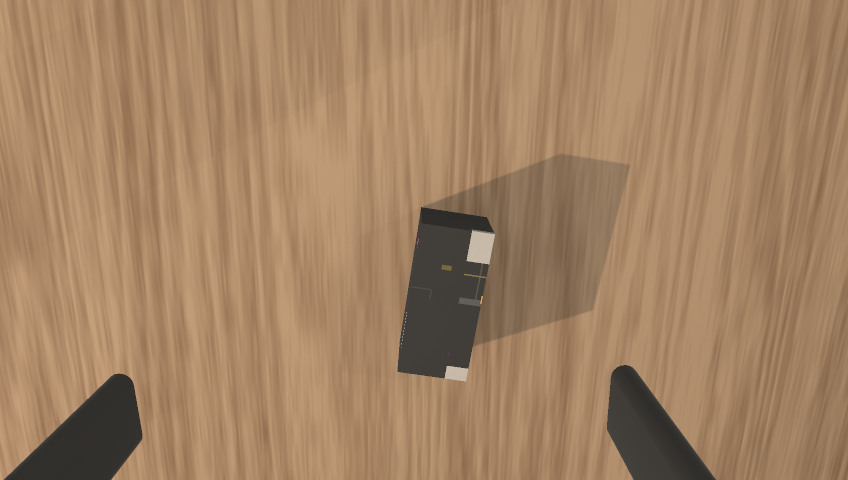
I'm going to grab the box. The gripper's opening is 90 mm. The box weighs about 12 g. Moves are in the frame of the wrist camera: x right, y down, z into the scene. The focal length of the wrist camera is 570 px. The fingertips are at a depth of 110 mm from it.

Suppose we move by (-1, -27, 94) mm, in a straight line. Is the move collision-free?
Yes

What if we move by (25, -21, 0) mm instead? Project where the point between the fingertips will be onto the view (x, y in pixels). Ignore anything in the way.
(502, 296)

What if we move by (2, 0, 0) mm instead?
(385, 404)

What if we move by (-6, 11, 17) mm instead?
(354, 430)
